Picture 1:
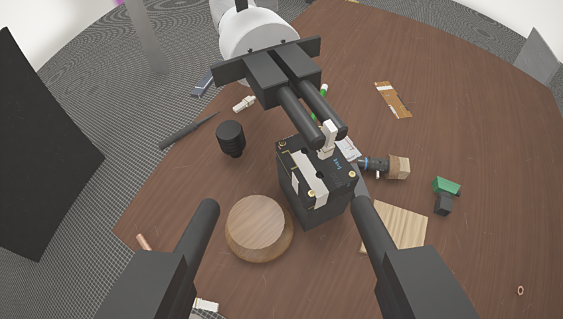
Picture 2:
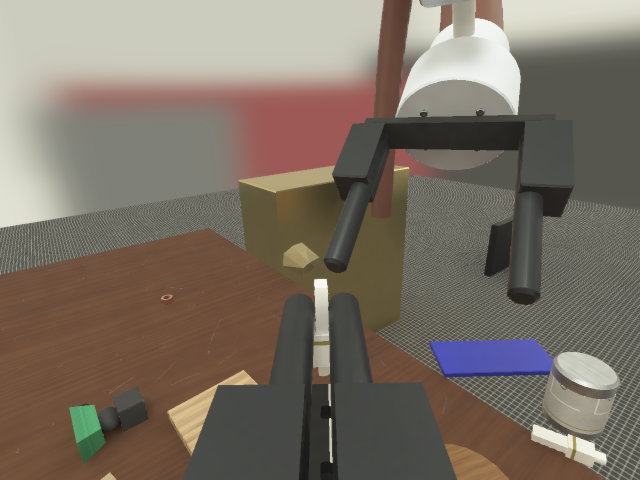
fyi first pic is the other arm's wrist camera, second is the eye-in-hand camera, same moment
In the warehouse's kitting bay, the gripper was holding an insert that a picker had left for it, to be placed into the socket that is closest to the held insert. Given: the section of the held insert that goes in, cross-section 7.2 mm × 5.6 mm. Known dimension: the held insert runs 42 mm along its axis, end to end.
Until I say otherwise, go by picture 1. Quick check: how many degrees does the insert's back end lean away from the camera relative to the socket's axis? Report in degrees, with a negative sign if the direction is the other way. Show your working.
If it were straight, the insert would be seen about 34° from end-on
It's seen about 30° from end-on
Its back end leans 34 - 30 = 4° towards the camera, so its tip points away from the camera
=> -4

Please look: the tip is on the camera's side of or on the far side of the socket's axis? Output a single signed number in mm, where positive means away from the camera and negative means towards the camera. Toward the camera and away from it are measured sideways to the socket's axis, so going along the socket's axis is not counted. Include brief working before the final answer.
Picture 1: tip at (322, 155), socket at (320, 174)
Picture 2: tip at (323, 371), socket at (326, 412)
Let g be the gap along the axis, d the offset away from picture 1's camera, and s the offset to the right in picture 1
s ≈ -1.0 mm
In picture 1 it looks 15.5 mm out along the axis: 0.5 g + 0.87 d = 15.5
In picture 2 it looks 16.3 mm out along the axis: 0.69 g - 0.57 d + 0.46 s = 16.3
Solving: g = 26.5 mm, d = 2.6 mm
=> 2.6

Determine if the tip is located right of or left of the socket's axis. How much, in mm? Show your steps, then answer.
Tip at (322, 155), socket at (320, 174)
Gap along the axis ≈ 26.6 mm
Pushed straight in, it lands at (319, 172)
Its miss has a component of 1.2 px left
Scale that way ≈ 1.11 px/mm
Offset = 1.2 / 1.11 = 1.1 mm
=> Left, 1.1 mm

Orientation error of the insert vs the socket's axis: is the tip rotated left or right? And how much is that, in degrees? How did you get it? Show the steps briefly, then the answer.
Tip at (322, 155)
30 mm back along its center line: (327, 135)
If it were straight, that would be at (325, 132)
The difference has a component of 2.7 px right
At about 1.39 px/mm, that's 2.7 / 1.39 = 1.9 mm
Its back end leans asin(1.9 / 30) = 4° that way, so its tip points left
=> Left, 4°

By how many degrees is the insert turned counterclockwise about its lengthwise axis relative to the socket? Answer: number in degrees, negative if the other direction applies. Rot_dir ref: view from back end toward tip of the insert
2

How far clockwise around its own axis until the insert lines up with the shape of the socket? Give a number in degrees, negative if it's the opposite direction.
2
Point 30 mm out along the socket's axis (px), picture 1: (323, 156)
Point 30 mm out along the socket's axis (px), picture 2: (324, 361)
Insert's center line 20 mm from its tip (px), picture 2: (322, 331)
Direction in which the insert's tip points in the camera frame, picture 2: [0.03, 0.97, 0.26]
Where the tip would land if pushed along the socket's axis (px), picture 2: (324, 416)
